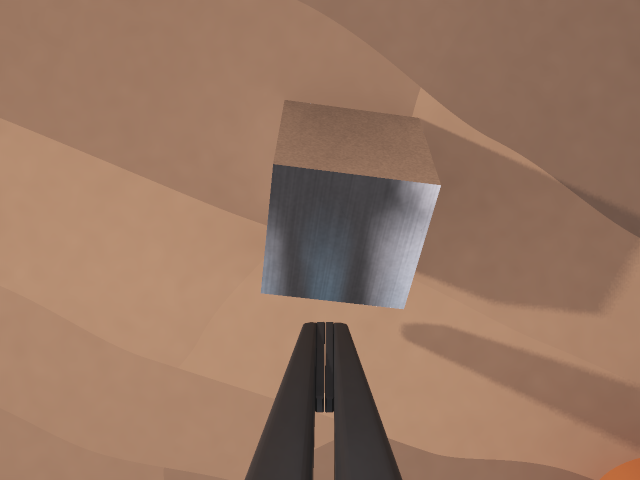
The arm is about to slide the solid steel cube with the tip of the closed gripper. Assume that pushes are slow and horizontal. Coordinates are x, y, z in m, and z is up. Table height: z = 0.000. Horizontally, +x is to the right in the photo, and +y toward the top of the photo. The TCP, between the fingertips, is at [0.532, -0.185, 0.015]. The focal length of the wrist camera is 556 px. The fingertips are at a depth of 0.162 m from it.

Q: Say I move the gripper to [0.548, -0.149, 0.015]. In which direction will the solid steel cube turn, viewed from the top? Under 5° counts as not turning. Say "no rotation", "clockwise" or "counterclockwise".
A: counterclockwise

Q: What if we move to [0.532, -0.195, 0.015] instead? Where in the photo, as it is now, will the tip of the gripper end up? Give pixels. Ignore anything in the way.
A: [325, 352]
